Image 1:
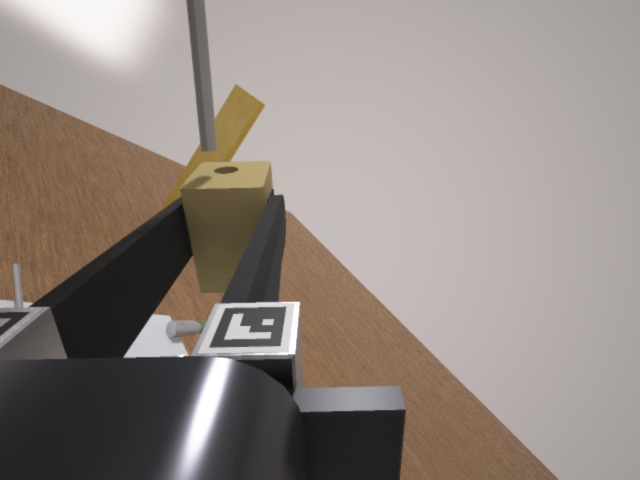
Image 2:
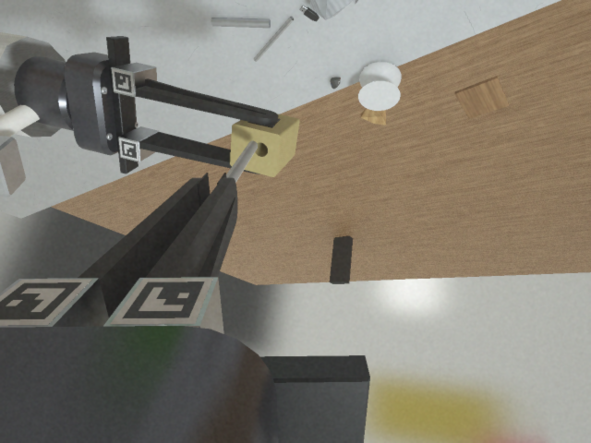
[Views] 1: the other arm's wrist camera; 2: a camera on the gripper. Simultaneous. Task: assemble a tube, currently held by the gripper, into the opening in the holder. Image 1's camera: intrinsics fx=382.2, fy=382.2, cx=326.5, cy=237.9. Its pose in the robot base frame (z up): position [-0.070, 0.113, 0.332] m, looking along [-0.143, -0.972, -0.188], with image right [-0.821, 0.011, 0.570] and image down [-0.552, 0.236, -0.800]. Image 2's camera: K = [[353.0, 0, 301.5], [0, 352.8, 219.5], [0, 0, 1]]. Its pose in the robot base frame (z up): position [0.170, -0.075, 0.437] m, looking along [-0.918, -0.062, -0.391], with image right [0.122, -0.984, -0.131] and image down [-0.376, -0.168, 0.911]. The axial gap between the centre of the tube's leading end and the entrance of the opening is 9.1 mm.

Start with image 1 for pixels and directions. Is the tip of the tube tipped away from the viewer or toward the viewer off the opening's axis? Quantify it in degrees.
9.5 deg toward
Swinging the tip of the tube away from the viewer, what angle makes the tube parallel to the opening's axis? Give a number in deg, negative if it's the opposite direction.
+9.5
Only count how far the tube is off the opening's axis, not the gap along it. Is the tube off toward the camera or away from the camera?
toward the camera
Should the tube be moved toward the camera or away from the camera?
away from the camera
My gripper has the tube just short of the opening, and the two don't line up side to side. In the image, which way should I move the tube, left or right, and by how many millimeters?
Right, 5.7 mm
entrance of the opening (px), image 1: [226, 170]
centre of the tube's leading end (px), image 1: [209, 150]
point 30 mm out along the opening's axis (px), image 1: [216, 96]
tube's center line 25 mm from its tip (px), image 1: [203, 85]
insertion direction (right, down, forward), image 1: [0.01, 0.89, 0.46]
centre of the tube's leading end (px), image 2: [253, 145]
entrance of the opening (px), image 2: [261, 149]
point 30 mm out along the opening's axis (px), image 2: [243, 164]
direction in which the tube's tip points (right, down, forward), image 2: [0.11, -0.52, 0.85]
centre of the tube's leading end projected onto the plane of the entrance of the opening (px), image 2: [258, 141]
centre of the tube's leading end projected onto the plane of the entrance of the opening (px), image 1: [212, 172]
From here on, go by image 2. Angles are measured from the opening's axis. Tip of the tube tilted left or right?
Left
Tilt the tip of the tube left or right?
Right
